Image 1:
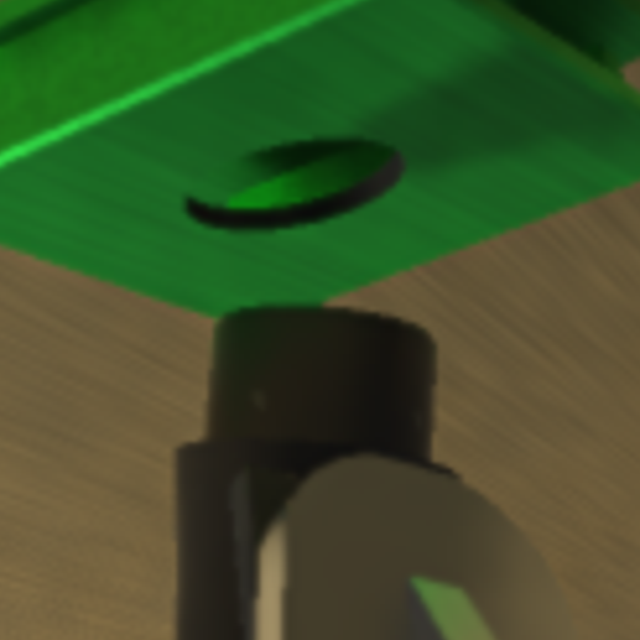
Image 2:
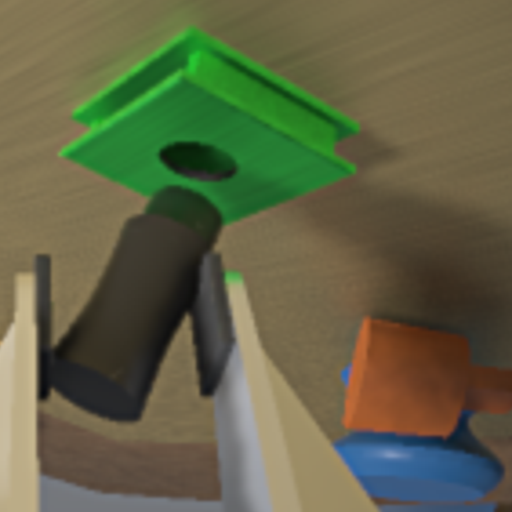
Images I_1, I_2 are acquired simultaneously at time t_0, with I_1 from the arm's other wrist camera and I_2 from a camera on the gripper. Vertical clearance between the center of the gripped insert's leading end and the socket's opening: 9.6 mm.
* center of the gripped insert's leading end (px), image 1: (325, 330)
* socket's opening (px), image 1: (294, 186)
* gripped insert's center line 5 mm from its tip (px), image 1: (319, 411)
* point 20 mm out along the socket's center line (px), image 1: (359, 496)
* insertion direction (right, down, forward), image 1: [-0.14, -0.89, 0.43]
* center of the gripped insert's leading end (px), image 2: (187, 211)
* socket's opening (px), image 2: (198, 162)
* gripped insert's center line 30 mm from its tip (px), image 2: (109, 357)
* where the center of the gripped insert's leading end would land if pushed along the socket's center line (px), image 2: (198, 162)
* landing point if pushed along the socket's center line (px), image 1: (294, 186)
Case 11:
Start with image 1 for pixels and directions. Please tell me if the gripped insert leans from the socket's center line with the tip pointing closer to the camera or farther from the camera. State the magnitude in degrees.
closer, 5°
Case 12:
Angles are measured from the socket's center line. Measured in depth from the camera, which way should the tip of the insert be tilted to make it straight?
Away from the camera
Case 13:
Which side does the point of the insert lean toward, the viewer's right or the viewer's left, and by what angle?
The viewer's right, 16°
